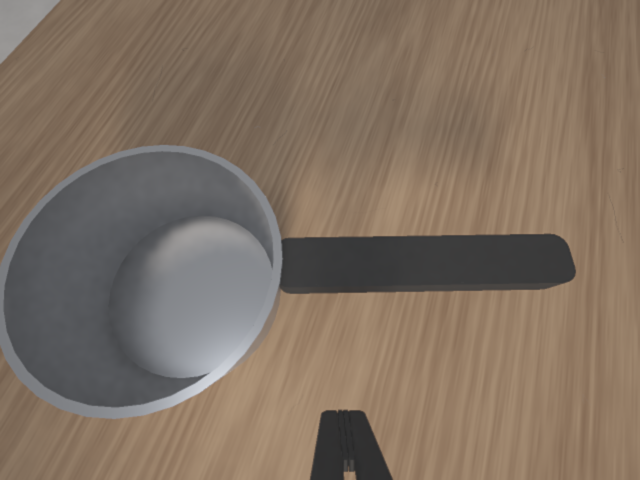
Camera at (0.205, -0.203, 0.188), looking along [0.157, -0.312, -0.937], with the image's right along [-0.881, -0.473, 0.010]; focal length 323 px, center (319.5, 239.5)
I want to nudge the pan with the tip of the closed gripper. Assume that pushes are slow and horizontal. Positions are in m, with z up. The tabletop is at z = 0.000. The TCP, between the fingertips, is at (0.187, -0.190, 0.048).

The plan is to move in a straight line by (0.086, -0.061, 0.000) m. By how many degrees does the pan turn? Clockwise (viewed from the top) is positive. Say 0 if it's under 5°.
-39

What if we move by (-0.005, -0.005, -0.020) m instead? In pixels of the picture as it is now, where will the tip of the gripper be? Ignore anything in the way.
(353, 403)

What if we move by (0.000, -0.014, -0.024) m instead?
(352, 378)

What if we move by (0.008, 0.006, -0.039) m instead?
(317, 404)

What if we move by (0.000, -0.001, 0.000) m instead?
(343, 413)
